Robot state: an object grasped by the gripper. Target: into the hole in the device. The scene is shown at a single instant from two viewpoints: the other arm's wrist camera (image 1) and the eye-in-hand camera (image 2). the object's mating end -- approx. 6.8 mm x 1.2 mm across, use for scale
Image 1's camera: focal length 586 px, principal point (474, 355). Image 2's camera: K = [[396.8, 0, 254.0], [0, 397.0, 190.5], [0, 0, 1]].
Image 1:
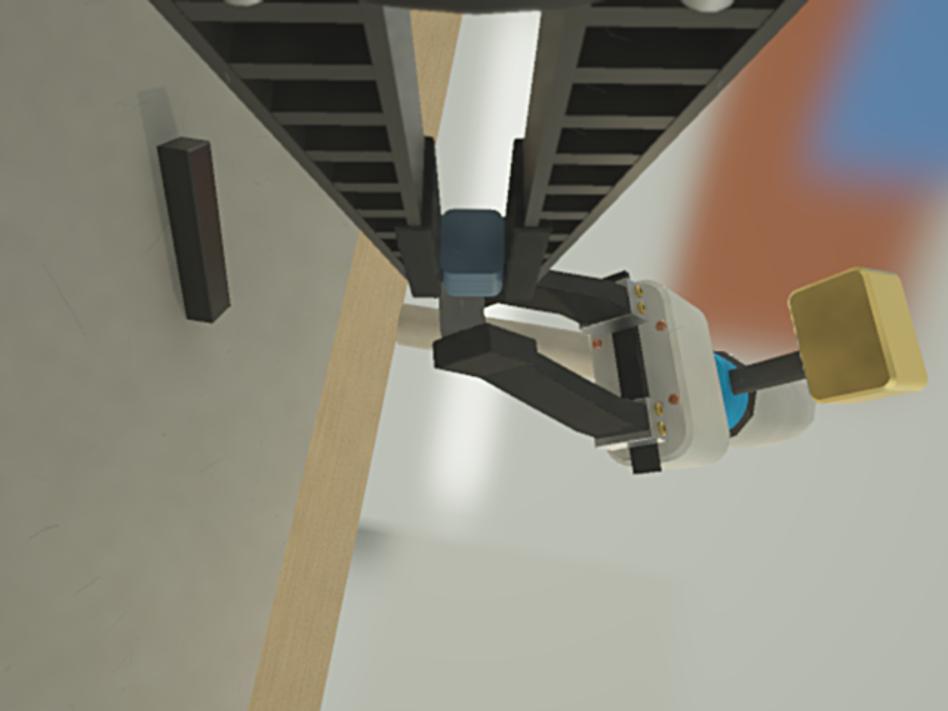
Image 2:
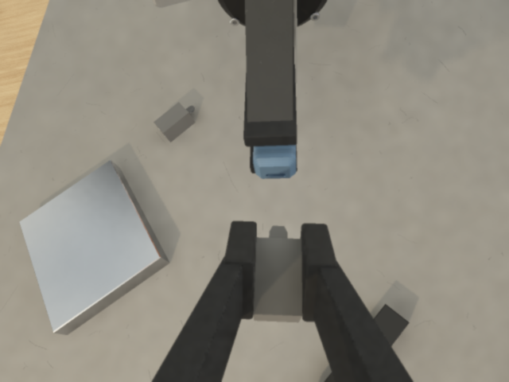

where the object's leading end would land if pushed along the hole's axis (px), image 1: (458, 265)
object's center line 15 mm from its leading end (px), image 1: (462, 314)

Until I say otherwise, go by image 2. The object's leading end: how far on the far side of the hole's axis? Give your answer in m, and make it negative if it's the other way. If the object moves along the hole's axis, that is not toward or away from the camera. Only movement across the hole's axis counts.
+0.002

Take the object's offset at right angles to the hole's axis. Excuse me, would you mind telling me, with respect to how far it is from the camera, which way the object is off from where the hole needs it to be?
Too far from the camera
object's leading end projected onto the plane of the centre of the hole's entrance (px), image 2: (278, 177)
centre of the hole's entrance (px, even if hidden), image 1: (464, 268)
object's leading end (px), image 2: (278, 226)

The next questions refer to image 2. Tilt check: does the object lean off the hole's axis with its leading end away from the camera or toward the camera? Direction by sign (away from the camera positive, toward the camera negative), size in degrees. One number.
0
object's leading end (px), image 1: (460, 295)
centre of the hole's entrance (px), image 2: (276, 175)
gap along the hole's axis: 0.021 m
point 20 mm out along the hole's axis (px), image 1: (466, 297)
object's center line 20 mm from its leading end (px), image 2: (277, 279)
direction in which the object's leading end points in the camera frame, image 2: [0.04, -0.89, 0.45]
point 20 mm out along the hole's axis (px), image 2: (276, 222)

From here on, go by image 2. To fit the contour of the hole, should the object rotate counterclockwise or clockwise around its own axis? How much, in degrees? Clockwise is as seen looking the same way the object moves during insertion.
5° counterclockwise

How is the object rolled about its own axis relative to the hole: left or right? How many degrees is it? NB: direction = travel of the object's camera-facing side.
5° right

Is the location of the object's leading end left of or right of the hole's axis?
right
